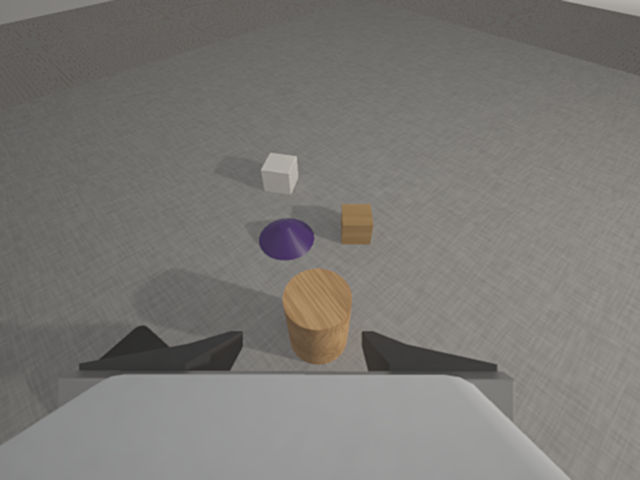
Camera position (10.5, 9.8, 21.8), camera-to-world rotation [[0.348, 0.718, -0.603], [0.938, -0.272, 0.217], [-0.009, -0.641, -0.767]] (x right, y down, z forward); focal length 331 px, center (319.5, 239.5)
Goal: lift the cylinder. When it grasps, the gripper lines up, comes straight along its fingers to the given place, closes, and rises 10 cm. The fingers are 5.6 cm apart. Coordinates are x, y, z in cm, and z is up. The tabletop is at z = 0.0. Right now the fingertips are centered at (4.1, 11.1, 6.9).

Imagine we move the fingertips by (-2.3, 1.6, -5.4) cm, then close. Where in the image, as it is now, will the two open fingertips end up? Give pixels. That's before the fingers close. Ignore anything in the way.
(274, 332) and (361, 332)

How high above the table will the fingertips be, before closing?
1.5 cm

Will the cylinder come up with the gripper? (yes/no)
yes
